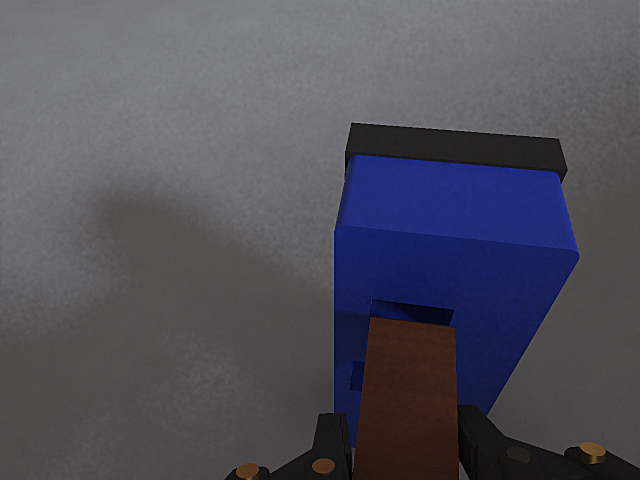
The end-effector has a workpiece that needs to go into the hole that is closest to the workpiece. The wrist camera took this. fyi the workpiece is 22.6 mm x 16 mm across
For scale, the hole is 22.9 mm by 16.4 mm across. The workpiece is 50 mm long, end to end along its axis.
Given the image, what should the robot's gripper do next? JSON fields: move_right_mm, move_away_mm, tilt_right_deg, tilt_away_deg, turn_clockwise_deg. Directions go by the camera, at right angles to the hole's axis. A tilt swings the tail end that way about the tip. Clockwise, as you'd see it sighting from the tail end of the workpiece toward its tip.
{"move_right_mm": -0.1, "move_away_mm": 0.1, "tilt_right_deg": 0, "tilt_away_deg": 0, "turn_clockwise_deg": 0}
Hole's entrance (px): x=409, y=320
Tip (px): x=408, y=334
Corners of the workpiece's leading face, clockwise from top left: x=374, y=316, x=449, y=325, x=441, y=351, x=371, y=341
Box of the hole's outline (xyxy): [368, 298, 454, 340]
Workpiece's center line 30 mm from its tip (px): x=403, y=441
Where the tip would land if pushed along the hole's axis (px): x=409, y=320
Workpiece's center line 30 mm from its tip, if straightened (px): x=403, y=441
